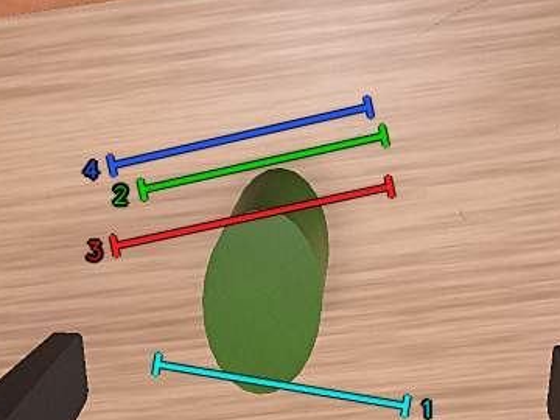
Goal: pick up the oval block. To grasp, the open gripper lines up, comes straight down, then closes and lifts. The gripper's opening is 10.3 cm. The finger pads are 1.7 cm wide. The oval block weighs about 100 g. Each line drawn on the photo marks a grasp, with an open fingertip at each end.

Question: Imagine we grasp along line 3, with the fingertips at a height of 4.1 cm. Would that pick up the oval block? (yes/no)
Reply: no
